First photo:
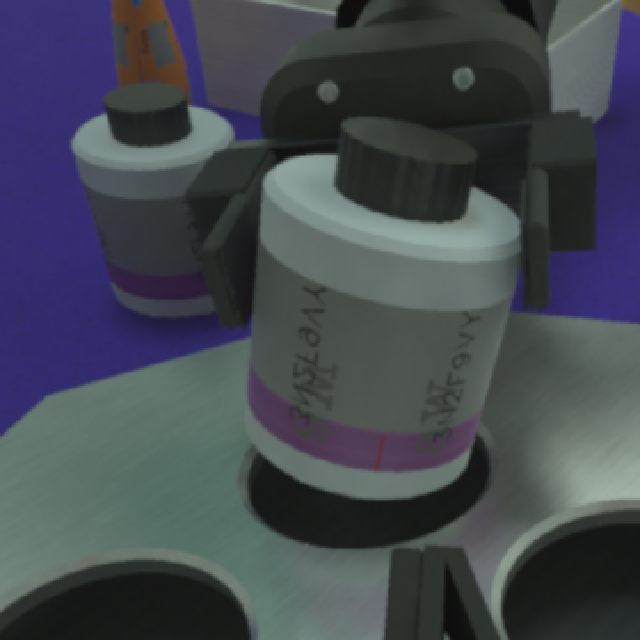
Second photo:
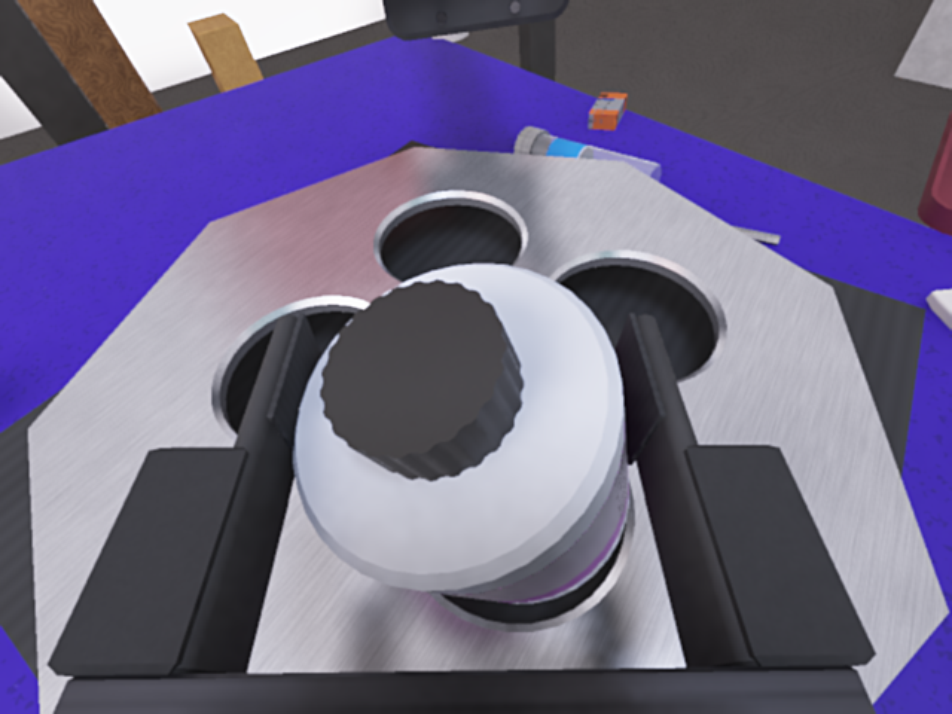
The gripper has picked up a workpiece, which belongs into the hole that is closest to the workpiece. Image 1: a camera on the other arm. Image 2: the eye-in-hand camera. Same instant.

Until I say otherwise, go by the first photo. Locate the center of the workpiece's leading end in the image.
(358, 437)

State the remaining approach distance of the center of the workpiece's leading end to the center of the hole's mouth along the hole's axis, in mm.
7.8 mm

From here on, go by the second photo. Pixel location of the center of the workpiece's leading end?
(519, 484)

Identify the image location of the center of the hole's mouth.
(512, 494)

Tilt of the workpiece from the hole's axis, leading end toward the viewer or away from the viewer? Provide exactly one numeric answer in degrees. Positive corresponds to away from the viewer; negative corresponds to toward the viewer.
8

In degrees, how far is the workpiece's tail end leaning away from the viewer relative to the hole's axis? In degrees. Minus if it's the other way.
-8

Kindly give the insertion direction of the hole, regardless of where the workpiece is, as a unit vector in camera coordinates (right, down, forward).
[0.04, 0.60, 0.80]

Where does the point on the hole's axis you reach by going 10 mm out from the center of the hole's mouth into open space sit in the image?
(513, 481)

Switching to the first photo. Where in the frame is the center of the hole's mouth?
(368, 461)

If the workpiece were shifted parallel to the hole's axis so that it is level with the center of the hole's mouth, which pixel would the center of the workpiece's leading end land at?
(362, 461)

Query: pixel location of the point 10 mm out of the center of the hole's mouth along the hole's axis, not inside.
(363, 431)

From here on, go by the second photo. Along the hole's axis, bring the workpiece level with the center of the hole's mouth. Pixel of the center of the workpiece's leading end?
(518, 494)

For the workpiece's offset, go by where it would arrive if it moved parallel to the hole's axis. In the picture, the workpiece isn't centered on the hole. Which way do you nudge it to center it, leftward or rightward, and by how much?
Leftward, 1.7 mm

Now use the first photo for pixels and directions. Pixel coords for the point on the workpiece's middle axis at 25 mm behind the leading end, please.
(373, 351)

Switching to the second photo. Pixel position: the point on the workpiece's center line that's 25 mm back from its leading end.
(495, 458)

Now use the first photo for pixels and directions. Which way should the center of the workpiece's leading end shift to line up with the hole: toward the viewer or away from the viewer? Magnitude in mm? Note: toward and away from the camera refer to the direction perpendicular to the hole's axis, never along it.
toward, 0.5 mm
